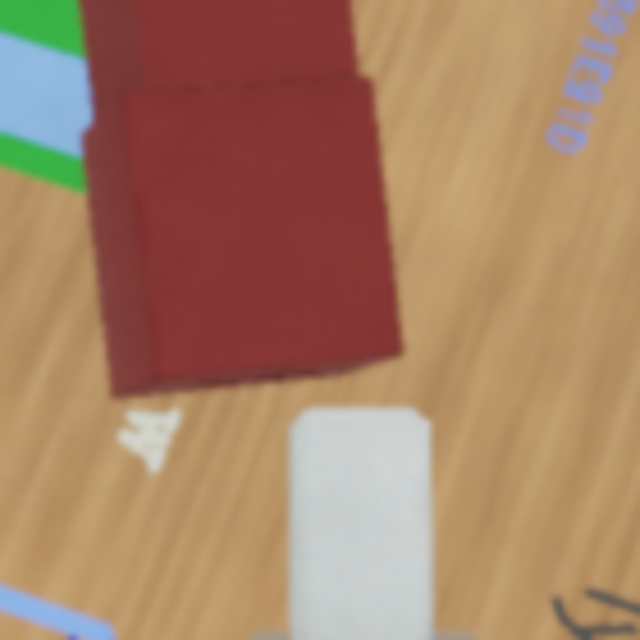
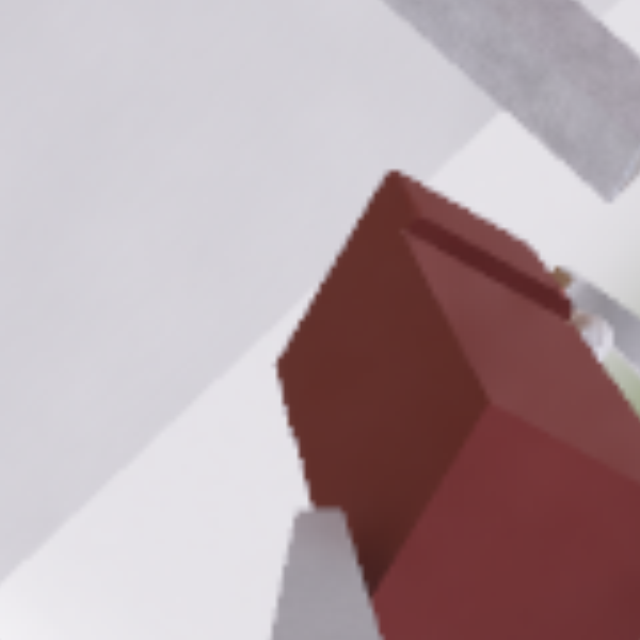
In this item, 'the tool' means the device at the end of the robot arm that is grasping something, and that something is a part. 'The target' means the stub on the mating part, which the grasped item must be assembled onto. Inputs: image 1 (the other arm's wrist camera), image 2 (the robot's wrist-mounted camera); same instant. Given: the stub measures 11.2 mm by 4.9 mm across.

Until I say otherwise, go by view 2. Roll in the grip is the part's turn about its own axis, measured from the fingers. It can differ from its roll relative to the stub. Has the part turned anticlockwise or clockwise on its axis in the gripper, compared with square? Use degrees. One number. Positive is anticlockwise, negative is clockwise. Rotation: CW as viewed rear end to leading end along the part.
-28
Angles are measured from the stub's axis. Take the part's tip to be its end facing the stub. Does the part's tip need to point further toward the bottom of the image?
Yes
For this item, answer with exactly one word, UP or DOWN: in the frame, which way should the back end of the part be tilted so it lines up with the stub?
UP
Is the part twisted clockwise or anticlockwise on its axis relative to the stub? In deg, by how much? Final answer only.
12° anticlockwise
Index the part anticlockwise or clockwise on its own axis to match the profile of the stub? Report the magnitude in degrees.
12° clockwise
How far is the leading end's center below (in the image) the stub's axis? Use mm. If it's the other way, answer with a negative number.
-5.8
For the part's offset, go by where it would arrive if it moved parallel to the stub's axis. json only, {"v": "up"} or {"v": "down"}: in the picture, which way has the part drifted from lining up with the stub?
{"v": "up"}
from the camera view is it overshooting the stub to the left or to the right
to the left
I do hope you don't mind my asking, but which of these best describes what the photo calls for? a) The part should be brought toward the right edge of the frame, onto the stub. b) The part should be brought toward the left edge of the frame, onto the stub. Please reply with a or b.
a
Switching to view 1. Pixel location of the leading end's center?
[254, 378]
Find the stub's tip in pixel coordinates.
[359, 412]
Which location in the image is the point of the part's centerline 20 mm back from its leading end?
[227, 150]
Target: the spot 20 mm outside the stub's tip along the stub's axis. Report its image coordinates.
[355, 169]
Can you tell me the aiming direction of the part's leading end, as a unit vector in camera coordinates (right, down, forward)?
[0.12, 0.99, 0.03]
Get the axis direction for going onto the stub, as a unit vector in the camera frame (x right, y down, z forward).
[0.00, 1.00, -0.09]
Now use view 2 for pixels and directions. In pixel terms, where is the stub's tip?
[568, 364]
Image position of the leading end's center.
[403, 309]
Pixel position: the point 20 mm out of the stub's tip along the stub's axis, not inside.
[601, 380]
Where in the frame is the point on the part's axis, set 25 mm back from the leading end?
[432, 373]
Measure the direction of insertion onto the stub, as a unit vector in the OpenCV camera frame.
[-0.02, -0.11, 0.99]
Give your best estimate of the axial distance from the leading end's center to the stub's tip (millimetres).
6.3
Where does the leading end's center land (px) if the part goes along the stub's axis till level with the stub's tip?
[397, 305]
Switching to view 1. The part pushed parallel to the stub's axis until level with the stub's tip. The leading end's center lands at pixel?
[255, 449]
